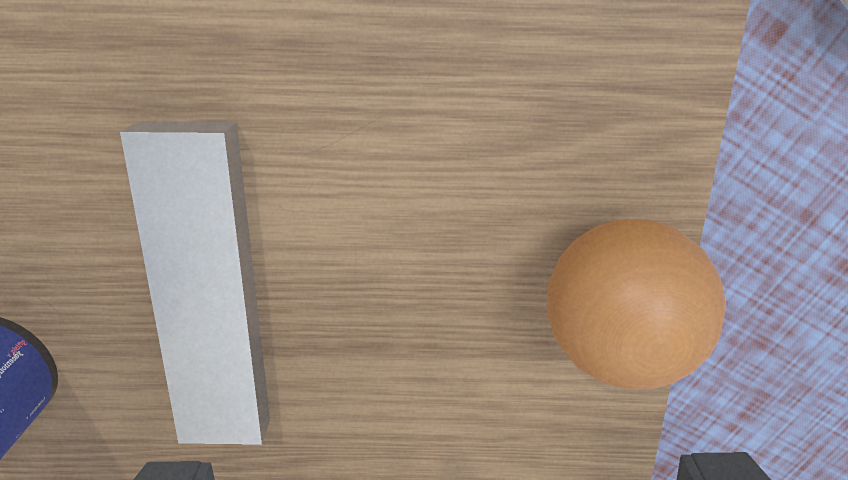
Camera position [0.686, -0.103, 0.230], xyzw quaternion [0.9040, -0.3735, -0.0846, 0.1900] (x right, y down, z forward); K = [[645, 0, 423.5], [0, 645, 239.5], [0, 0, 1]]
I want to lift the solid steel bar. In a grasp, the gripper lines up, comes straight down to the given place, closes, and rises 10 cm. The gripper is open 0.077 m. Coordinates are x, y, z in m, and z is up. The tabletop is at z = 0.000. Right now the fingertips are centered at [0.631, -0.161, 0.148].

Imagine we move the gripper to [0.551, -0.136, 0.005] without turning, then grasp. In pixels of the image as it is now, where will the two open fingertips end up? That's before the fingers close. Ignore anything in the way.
[152, 284] and [345, 280]

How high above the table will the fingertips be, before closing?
0.005 m

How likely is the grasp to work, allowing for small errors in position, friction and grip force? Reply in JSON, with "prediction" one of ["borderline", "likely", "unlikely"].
{"prediction": "likely"}
